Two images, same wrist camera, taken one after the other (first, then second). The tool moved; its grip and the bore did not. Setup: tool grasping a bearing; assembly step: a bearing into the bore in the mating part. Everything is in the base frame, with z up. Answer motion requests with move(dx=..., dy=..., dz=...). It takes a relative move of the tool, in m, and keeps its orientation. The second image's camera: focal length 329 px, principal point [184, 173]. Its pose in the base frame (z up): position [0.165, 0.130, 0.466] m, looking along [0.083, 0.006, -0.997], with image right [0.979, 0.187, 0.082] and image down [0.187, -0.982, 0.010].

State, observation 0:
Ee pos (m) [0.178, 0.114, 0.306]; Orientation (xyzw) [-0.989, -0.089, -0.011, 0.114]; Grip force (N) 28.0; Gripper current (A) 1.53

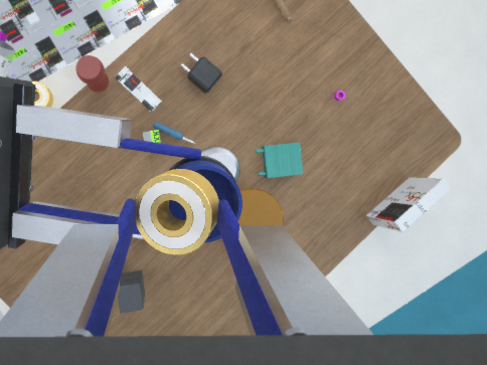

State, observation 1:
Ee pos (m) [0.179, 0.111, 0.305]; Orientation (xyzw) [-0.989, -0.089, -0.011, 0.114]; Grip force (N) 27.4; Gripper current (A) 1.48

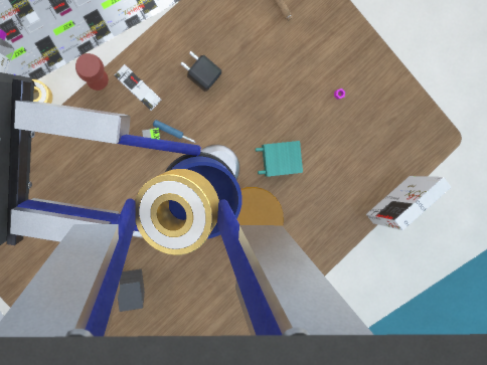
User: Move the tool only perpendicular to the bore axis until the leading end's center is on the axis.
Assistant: move(dx=0.010, dy=0.002, dz=0.001)
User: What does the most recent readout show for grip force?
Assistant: 27.4 N
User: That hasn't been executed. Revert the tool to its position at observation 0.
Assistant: move(dx=-0.001, dy=0.003, dz=0.001)
